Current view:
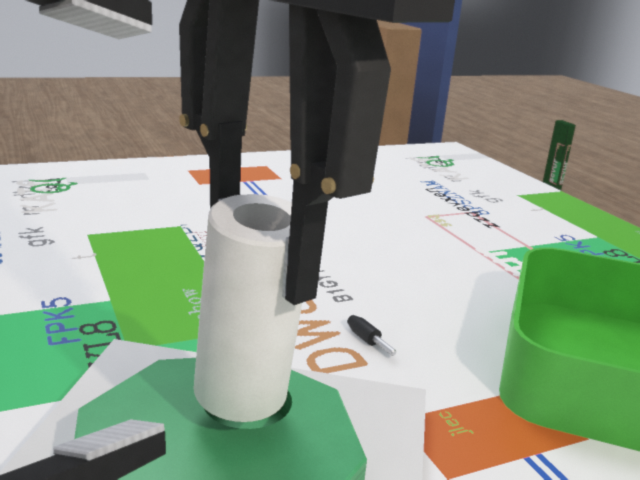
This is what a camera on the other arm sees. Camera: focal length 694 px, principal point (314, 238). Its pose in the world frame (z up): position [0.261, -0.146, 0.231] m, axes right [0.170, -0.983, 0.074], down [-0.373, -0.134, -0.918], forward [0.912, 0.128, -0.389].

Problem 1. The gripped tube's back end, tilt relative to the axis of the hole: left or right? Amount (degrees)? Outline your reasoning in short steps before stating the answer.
Bottom at (240, 388)
50 mm back along its center line: (254, 282)
If it were straight, that would be at (245, 274)
The difference has a component of 9.2 px right
At about 2.75 px/mm, that's 9.2 / 2.75 = 3.3 mm
Its back end leans asin(3.3 / 50) = 4° that way, so its bottom points left
Answer: 4° right
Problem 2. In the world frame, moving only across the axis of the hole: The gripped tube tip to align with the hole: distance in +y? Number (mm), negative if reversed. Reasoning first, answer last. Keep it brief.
Move right ≈ 2.9 mm, along [0.24, -0.97, 0.00]
Move away from the camera ≈ 10.6 mm, along [0.97, 0.24, 0.00]
y: 2.9 × -0.97 + 10.6 × 0.24 = -0.3 mm
Answer: -0.3
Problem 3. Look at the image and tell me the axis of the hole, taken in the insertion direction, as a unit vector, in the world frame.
[0.00, 0.00, -1.00]
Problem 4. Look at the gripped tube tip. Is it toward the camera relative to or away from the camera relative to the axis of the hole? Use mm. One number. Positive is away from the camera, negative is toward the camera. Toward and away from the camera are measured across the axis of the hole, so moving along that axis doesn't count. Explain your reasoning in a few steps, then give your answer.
Bottom at (240, 388), hole at (247, 399)
Gap along the axis ≈ 13.3 mm
Pushed straight in, it lands at (239, 415)
Its miss has a component of 16.0 px toward the camera
Scale that way ≈ 1.5 px/mm
Offset = 16.0 / 1.5 = 10.7 mm
Answer: -10.7
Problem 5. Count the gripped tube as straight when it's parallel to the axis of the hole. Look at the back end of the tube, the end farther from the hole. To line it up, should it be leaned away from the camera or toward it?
Away
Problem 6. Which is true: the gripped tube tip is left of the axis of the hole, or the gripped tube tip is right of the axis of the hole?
left
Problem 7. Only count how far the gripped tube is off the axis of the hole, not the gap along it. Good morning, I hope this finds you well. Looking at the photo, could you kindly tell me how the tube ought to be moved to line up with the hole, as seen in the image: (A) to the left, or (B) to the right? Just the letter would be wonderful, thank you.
B
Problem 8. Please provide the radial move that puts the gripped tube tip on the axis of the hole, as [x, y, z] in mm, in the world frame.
[11.0, -0.3, 0.0]
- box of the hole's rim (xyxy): [202, 374, 292, 428]
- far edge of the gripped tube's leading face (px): (242, 358)
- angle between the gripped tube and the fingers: 7°
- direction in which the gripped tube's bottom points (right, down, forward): [-0.15, 0.87, 0.48]
